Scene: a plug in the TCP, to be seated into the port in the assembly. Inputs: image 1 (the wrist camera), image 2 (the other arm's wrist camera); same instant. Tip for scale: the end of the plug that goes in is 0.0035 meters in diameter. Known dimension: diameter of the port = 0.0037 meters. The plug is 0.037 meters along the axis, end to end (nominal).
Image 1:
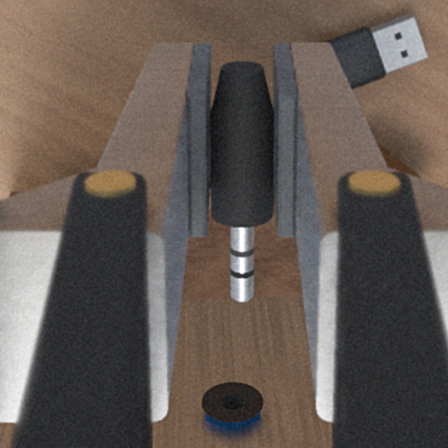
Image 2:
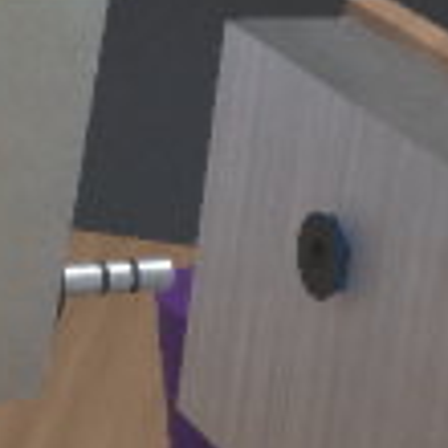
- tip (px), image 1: [242, 297]
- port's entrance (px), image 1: [232, 401]
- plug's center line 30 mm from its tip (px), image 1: [242, 111]
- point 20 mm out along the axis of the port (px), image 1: [232, 286]
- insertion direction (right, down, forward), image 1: [0.00, 0.97, 0.26]
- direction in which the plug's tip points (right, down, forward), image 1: [0.00, 0.97, 0.26]
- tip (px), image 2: [169, 273]
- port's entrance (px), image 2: [318, 256]
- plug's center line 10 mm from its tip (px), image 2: [83, 279]
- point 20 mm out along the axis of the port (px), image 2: [153, 268]
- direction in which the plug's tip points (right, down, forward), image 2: [0.87, 0.04, 0.50]
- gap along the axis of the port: 17.2 mm
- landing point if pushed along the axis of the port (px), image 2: [309, 262]
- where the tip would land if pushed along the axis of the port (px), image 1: [242, 395]
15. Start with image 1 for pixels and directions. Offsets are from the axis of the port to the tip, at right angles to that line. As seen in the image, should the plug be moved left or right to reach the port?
Left
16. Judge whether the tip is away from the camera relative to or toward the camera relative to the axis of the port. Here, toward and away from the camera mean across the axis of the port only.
away
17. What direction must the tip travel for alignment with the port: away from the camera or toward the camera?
toward
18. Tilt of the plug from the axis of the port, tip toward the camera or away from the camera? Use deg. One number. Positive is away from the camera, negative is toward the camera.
0
